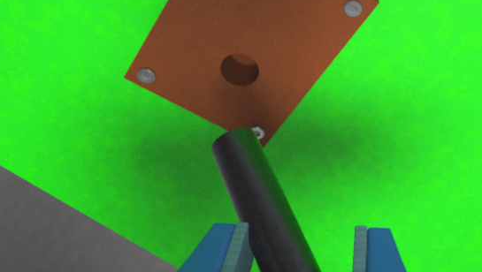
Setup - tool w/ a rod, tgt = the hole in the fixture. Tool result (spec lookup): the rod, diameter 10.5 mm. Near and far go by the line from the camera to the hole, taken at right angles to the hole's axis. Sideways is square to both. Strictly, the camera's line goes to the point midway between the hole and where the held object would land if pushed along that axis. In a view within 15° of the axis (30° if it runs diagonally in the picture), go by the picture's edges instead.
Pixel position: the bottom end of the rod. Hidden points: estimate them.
[233, 142]
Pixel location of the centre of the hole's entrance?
[239, 70]
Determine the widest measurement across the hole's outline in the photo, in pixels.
39 px
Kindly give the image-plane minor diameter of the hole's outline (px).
32 px
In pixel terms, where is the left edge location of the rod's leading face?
[211, 146]
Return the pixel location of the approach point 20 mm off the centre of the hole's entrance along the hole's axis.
[226, 107]
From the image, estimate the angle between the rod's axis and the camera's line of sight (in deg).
57°
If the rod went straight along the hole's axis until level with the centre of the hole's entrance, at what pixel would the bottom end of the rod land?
[261, 52]
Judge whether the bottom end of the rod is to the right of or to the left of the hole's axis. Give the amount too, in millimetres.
Right, 4 mm
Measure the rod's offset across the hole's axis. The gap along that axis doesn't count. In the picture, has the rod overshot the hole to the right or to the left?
It has overshot to the right.
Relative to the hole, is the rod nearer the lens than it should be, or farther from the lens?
Nearer
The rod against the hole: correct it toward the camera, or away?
away
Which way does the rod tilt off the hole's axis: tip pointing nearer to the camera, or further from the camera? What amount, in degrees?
Nearer, 8°
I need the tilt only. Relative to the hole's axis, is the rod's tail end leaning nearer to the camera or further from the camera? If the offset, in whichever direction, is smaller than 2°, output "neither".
Further
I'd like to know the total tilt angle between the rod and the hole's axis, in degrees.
34°
